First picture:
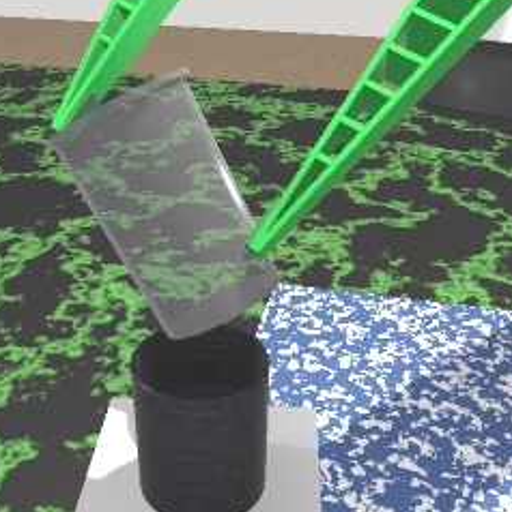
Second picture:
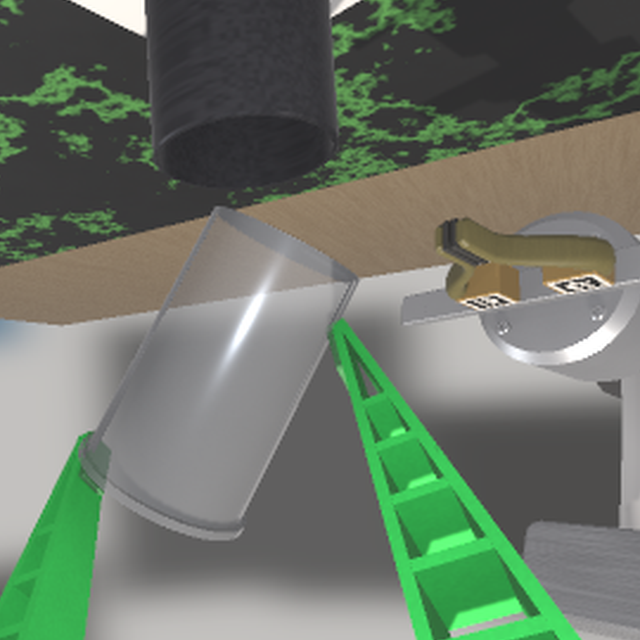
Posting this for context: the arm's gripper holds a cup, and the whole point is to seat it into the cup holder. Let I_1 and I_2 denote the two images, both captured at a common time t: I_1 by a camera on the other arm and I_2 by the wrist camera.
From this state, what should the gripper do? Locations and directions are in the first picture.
Tilt the cup's back end 27° to the right and 18° nearer to the camera, pivoting on its tip. Shift the cup 7 mm to the left and 4 mm further from the camera. Then slide it straight in.
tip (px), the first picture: (223, 305)
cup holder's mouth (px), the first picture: (199, 358)
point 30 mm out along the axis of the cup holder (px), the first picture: (198, 270)
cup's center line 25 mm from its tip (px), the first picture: (180, 226)
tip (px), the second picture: (287, 244)
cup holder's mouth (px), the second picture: (245, 157)
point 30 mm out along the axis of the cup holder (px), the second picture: (253, 290)
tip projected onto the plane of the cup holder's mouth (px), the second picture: (281, 149)
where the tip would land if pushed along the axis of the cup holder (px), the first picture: (223, 366)
